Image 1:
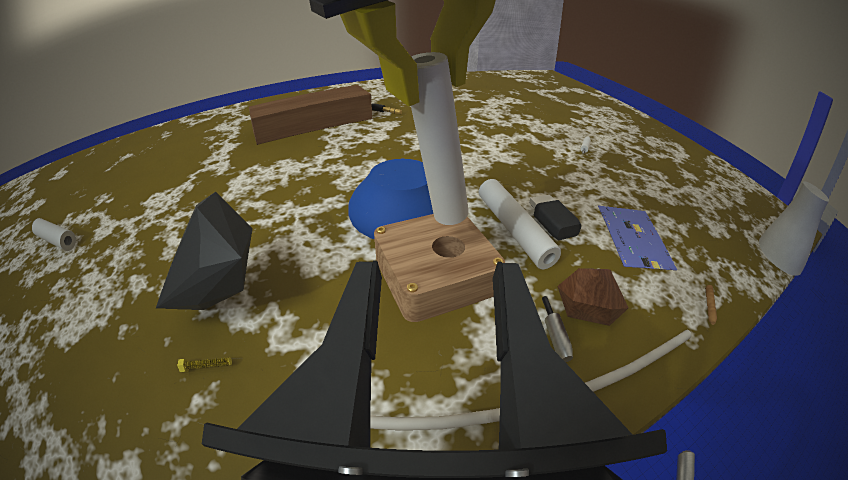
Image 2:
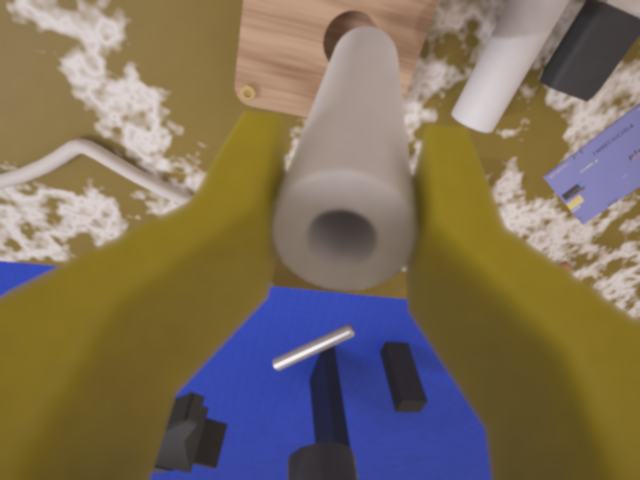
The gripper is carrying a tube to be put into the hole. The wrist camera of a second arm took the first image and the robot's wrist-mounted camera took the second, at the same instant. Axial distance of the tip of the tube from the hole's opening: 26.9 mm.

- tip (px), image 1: (451,212)
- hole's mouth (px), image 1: (448,246)
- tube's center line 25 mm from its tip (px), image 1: (445,180)
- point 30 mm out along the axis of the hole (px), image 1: (451,208)
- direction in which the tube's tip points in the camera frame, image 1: [0.17, 0.68, 0.71]
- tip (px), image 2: (364,62)
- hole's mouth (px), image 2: (351,42)
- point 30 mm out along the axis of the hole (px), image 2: (366,65)
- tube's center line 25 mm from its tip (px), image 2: (361,85)
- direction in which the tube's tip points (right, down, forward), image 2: [0.12, -0.61, 0.78]
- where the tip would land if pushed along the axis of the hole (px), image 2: (351,42)
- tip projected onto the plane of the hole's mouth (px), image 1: (448,246)
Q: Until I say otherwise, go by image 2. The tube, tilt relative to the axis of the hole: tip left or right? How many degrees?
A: 12.7 degrees right
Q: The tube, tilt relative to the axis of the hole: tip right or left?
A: right
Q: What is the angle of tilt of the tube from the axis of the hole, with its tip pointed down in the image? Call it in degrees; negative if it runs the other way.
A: 1.0
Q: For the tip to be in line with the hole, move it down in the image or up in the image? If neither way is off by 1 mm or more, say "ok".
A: ok
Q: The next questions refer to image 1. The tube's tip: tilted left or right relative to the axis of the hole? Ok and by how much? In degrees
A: 10.1 degrees right
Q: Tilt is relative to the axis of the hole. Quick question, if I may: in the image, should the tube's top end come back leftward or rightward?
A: It should come back 10.1° rightward.
